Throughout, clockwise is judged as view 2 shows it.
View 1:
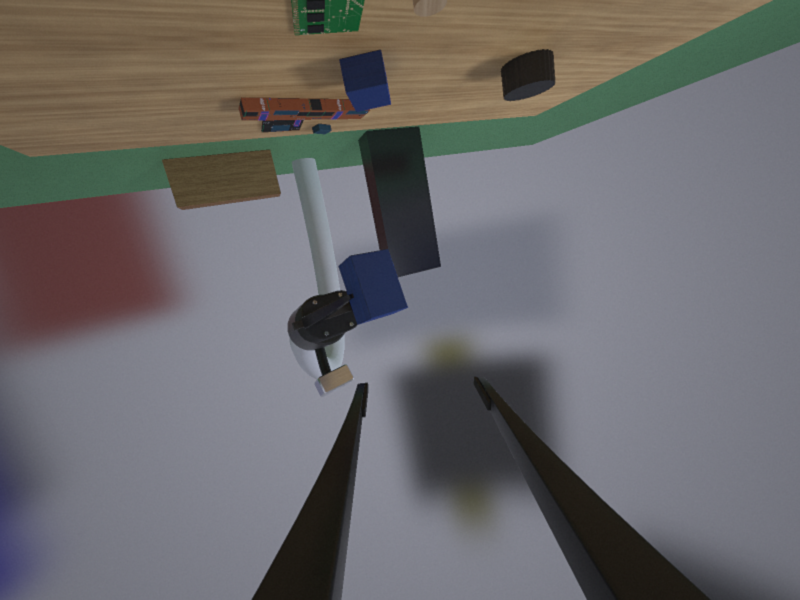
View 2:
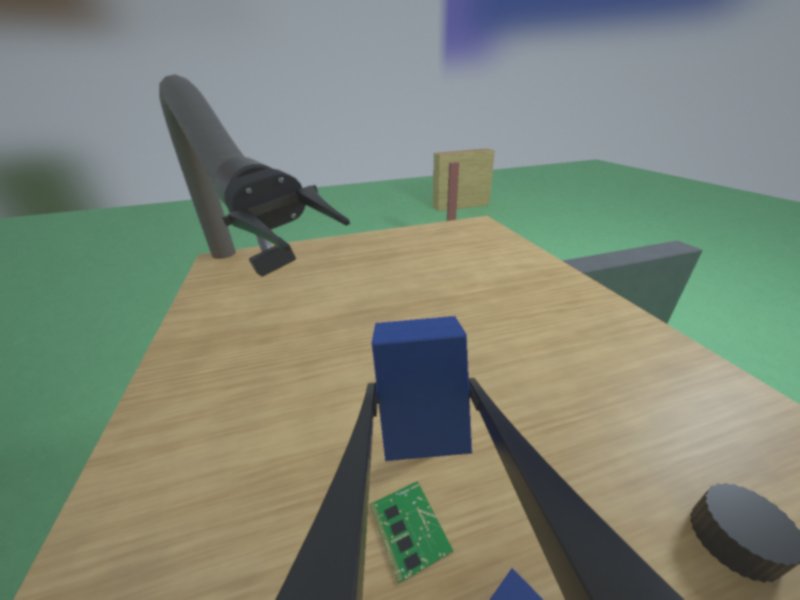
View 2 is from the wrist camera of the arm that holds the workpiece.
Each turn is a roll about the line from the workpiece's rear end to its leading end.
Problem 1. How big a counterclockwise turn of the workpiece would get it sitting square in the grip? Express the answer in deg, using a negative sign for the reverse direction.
-3

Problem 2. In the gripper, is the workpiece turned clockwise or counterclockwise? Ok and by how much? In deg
counterclockwise, 3 deg
